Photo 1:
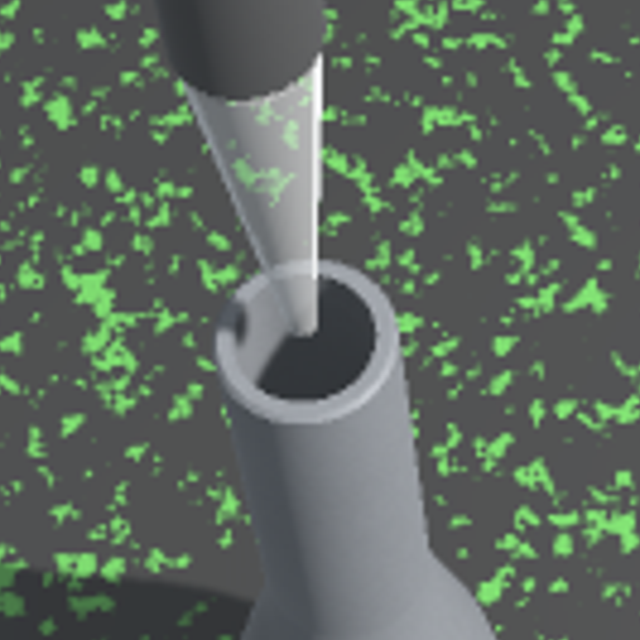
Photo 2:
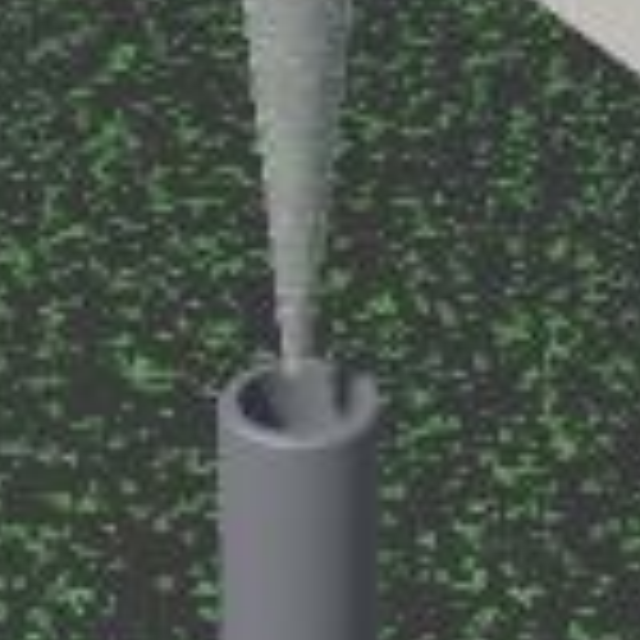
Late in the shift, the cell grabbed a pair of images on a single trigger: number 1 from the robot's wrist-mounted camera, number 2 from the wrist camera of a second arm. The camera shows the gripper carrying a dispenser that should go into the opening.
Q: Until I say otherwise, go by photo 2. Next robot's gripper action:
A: It's lined up and straight, so guide it straight in.
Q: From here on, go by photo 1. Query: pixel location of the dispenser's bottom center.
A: [301, 324]
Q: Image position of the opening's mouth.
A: [304, 337]
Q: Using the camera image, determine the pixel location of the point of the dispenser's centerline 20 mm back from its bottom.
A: [272, 171]
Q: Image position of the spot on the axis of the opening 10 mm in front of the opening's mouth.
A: [290, 265]
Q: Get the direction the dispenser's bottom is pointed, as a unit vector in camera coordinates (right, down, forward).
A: [0.08, 0.46, 0.88]
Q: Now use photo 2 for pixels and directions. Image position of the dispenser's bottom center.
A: [297, 371]
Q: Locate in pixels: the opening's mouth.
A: [300, 398]
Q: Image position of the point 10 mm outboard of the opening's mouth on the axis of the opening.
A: [300, 280]
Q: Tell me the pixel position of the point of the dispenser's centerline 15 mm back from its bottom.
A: [297, 192]
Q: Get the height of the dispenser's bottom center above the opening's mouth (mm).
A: 2.3 mm
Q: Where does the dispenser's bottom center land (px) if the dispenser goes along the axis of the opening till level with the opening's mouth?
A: [297, 398]
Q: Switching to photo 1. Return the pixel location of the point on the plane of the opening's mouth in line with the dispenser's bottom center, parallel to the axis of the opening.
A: [304, 340]
